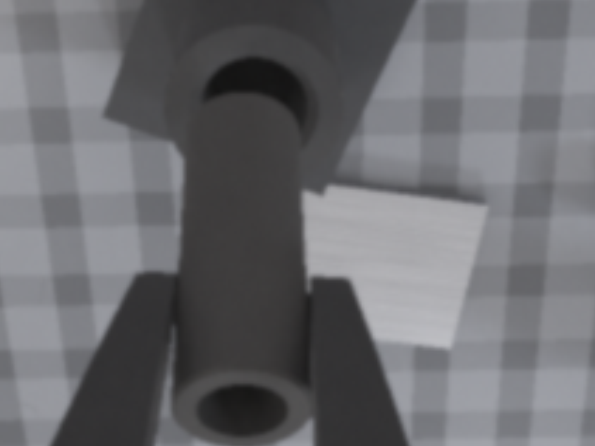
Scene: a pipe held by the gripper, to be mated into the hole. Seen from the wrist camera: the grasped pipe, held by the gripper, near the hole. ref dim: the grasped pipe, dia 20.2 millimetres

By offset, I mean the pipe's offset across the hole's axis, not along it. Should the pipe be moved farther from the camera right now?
Yes
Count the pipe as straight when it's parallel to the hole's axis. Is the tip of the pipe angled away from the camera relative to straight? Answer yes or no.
no
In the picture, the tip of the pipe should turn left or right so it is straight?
right
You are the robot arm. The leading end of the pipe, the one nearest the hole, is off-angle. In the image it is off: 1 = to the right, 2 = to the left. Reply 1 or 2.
2
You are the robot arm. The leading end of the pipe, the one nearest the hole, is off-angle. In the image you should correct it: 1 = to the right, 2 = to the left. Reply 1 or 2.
1
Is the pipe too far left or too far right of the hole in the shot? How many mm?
Left, 1.8 mm
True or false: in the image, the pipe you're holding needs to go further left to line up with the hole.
False
